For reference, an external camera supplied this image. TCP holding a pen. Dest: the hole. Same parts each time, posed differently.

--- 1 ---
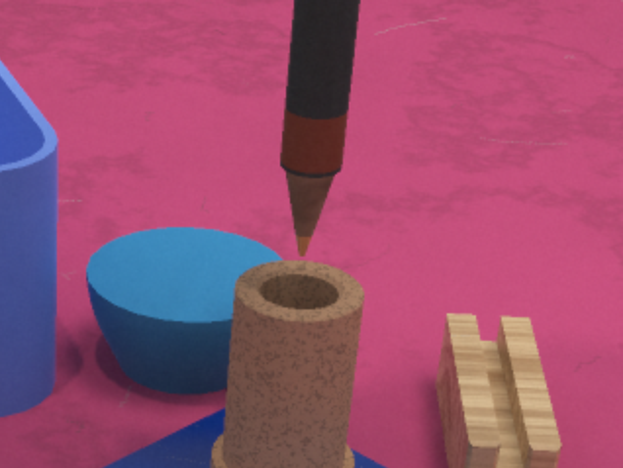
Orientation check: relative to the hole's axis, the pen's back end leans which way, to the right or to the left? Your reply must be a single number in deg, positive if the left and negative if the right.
0.0

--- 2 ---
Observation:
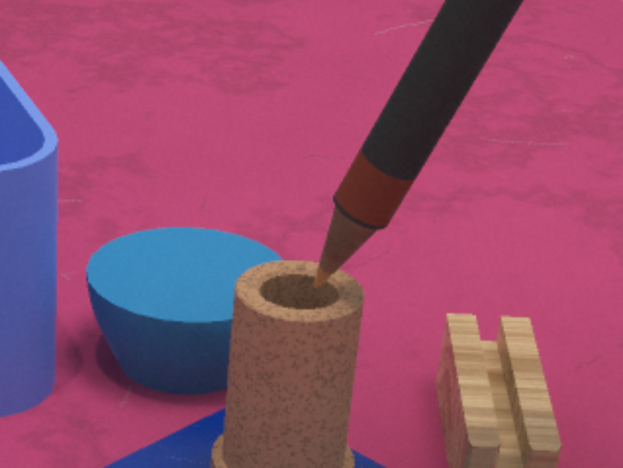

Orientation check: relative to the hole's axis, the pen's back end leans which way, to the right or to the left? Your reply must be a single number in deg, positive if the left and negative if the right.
-21.5

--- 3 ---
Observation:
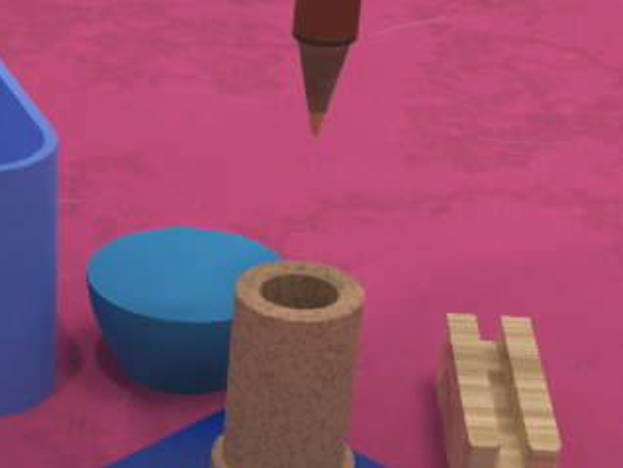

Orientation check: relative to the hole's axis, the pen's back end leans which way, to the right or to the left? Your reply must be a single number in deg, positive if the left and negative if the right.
0.0

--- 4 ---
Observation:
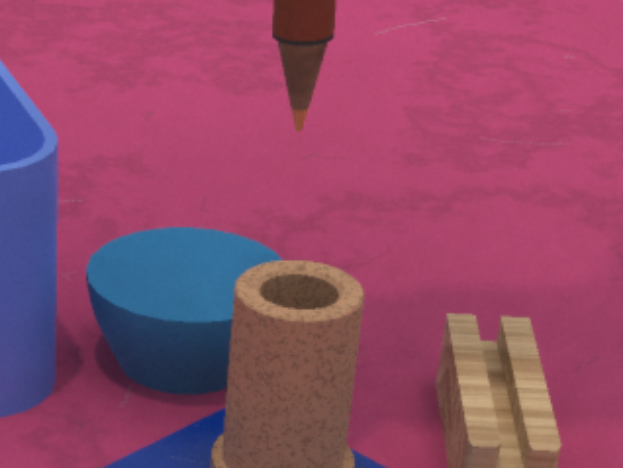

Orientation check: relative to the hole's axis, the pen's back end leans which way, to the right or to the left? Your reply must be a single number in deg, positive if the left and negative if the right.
2.6

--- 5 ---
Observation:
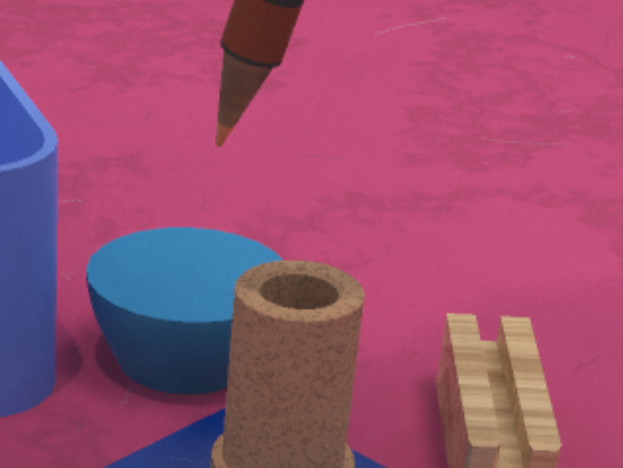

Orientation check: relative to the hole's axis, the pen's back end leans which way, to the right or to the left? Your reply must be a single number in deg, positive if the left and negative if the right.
-14.6

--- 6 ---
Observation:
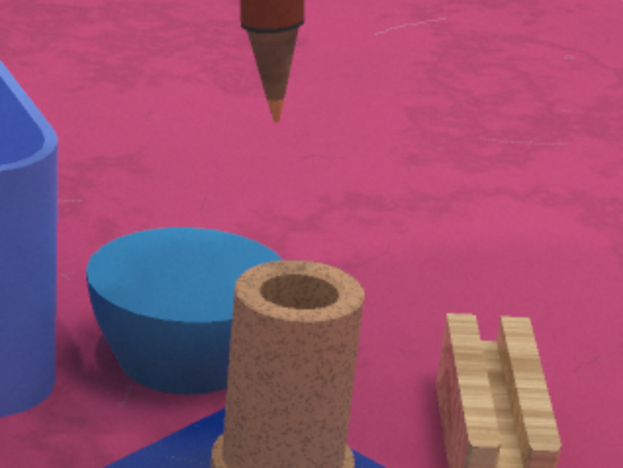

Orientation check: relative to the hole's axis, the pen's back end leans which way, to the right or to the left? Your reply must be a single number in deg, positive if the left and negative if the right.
6.8

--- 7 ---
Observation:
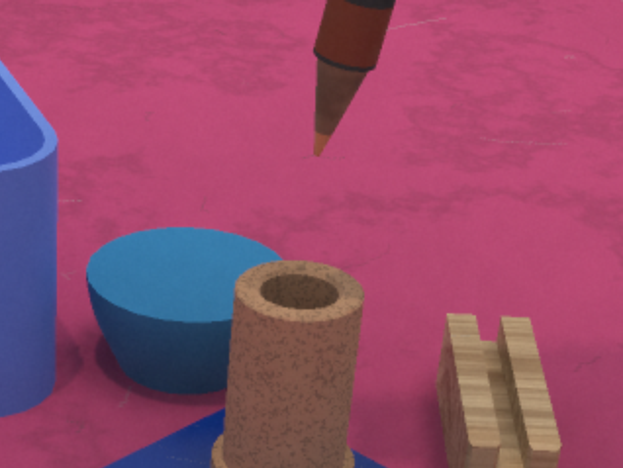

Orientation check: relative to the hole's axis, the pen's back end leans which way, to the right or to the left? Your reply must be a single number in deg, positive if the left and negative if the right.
-9.8

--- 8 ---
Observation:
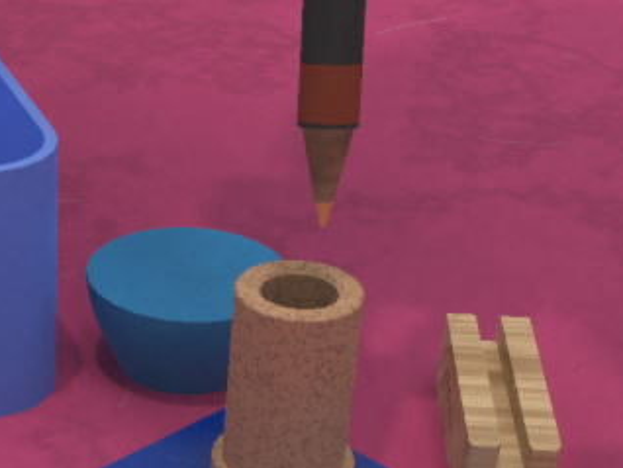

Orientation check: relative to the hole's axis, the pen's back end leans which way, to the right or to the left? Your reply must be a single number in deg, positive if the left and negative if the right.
3.0
